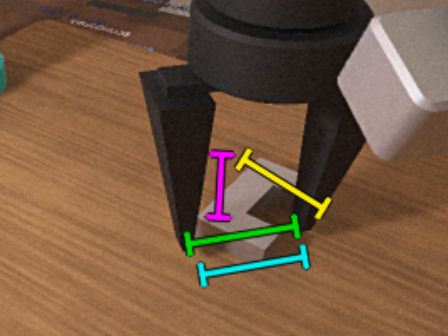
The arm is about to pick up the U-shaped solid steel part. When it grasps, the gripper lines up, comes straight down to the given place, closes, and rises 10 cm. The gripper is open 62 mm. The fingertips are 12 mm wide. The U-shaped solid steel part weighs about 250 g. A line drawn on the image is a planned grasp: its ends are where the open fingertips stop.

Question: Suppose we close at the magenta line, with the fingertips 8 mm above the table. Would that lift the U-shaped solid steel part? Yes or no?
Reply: No
